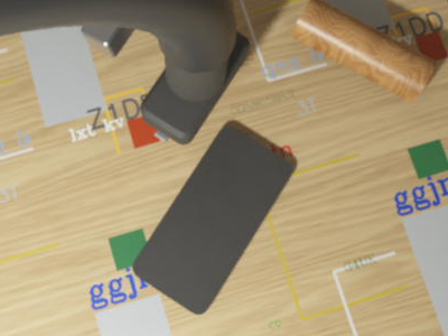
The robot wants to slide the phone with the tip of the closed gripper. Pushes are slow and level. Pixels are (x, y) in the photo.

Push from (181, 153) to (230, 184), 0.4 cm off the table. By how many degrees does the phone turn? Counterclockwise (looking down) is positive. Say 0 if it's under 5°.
-20
